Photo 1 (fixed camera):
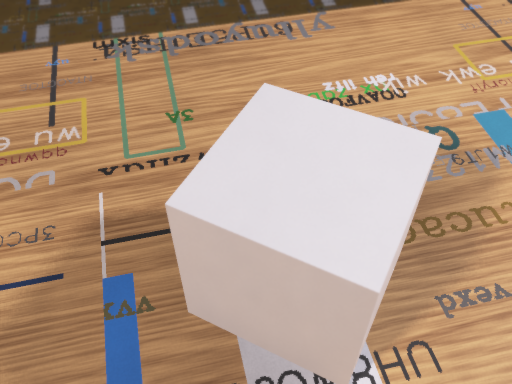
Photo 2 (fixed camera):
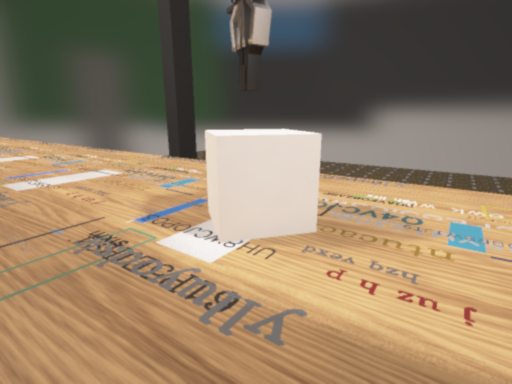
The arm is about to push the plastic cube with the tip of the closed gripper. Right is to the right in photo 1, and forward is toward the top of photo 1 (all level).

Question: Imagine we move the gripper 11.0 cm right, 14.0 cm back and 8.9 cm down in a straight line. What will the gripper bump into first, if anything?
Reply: The plastic cube
